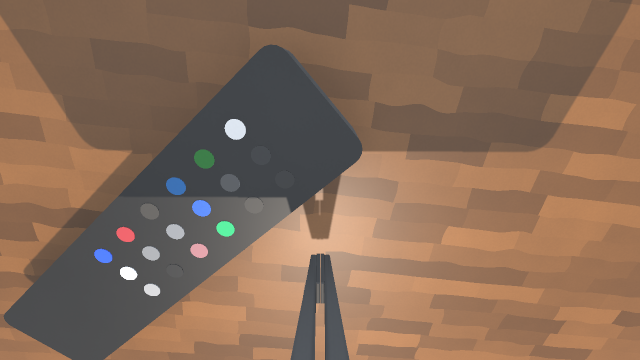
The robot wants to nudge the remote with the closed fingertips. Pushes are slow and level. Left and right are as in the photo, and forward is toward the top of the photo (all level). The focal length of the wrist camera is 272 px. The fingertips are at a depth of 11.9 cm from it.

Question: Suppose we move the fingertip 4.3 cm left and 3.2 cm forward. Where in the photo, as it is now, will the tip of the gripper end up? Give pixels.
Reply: (210, 197)

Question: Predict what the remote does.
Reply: It slides, and turns counterclockwise by about 15° (seen from above).

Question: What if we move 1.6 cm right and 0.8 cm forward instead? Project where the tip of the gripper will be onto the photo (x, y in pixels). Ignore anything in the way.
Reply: (358, 248)
